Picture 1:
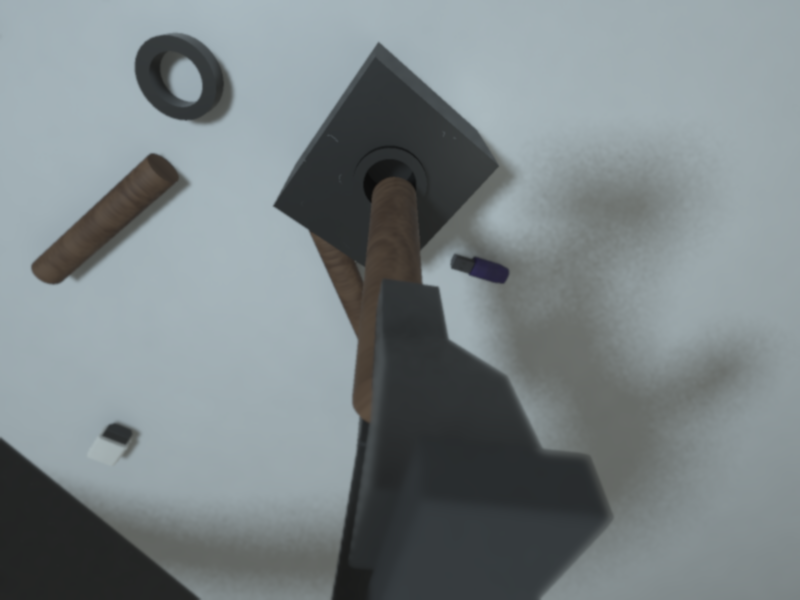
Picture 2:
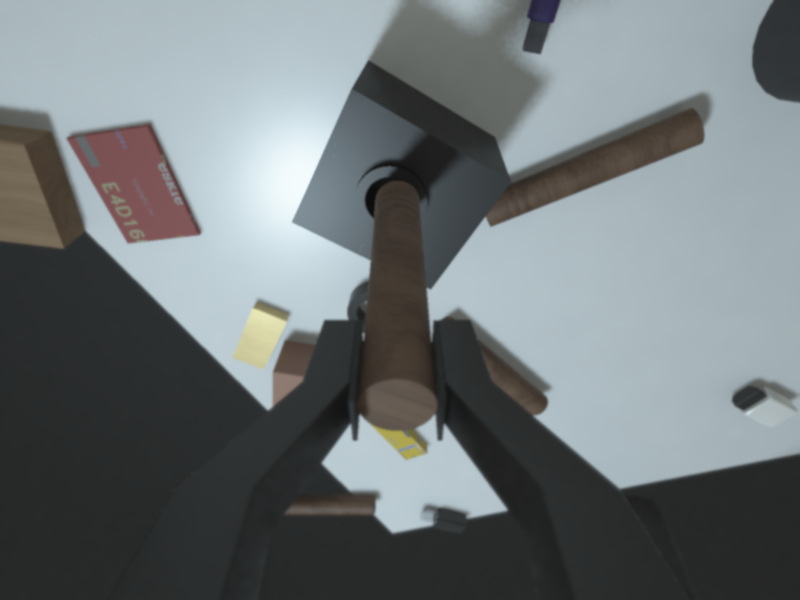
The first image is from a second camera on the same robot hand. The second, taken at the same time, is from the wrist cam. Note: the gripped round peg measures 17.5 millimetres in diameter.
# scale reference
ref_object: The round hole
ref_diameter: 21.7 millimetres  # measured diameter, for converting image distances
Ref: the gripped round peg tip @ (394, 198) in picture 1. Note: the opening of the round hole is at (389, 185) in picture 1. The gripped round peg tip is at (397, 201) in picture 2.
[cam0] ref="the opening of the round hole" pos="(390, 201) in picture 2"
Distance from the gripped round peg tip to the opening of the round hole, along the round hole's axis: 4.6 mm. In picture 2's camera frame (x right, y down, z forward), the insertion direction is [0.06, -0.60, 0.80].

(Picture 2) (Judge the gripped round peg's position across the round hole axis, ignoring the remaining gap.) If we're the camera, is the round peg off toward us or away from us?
toward us
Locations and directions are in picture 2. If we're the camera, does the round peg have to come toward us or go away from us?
away from us
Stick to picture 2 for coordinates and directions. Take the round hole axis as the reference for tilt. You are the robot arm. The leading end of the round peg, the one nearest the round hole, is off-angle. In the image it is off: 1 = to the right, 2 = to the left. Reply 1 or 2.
2
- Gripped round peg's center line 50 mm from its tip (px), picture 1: (393, 267)
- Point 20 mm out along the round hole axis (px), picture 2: (387, 224)
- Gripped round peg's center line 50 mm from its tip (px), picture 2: (397, 271)
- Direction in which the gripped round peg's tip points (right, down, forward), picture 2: [0.00, -0.61, 0.80]
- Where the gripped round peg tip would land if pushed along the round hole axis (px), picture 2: (398, 196)
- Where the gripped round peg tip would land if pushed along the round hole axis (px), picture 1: (394, 193)
